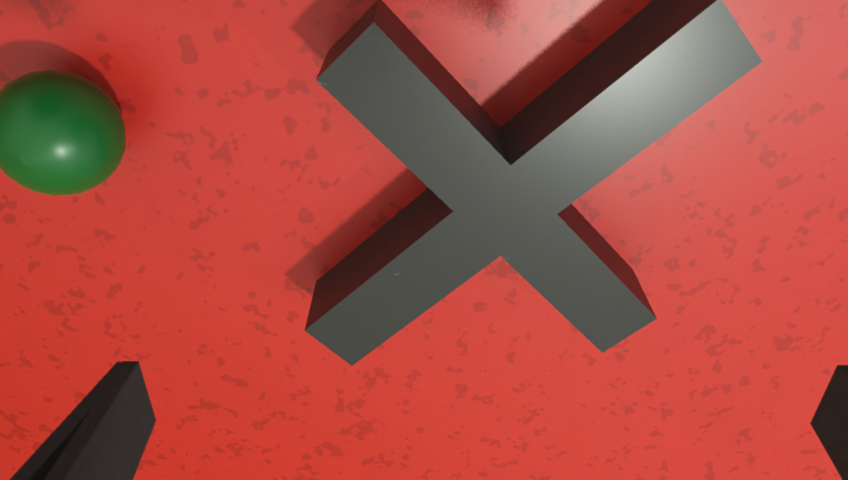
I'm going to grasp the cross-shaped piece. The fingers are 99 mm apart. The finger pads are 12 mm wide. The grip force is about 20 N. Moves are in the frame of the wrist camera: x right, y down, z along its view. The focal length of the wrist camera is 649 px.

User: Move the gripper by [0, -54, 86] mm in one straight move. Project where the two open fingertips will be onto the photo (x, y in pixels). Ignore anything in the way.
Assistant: [278, 126] and [632, 128]

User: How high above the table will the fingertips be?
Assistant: 22 mm

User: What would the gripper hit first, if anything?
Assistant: The cross-shaped piece

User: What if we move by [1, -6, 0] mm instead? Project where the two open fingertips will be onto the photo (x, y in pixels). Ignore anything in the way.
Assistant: [157, 348] and [833, 352]

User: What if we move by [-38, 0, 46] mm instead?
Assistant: [64, 341] and [519, 344]

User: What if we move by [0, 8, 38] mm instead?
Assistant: [227, 386] and [708, 389]
